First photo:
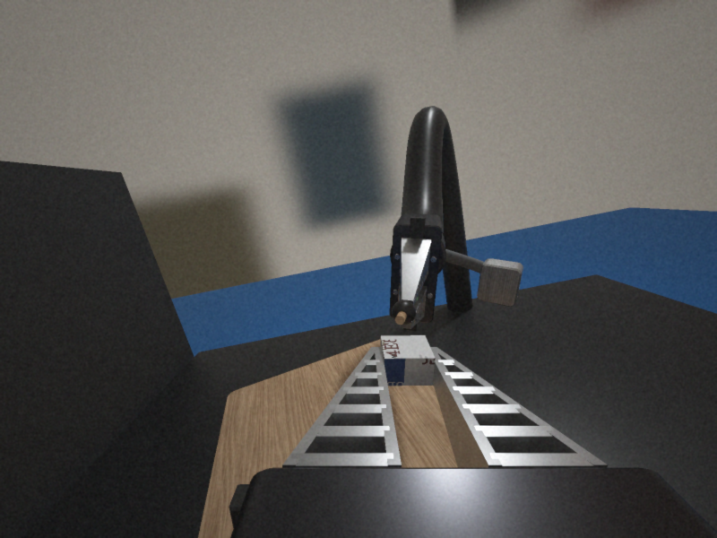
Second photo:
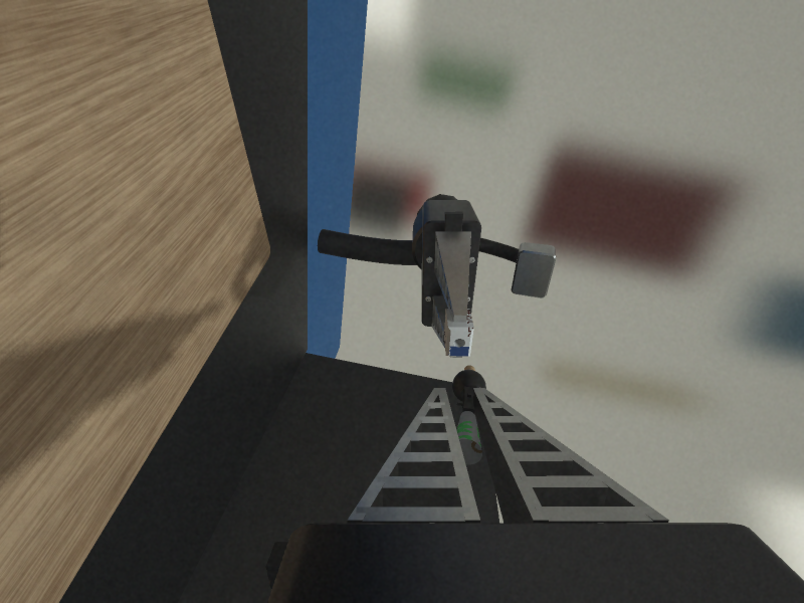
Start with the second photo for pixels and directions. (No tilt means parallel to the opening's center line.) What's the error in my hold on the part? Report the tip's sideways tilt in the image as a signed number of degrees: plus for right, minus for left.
6°
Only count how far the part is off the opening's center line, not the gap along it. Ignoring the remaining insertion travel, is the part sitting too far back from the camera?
No.
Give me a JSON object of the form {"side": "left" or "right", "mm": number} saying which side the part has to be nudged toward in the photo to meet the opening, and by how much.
{"side": "left", "mm": 2.9}
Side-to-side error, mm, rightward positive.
2.9 mm
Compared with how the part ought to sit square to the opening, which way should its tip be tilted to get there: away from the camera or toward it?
Toward it
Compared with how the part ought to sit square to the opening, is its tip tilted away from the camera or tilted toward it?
Away from the camera
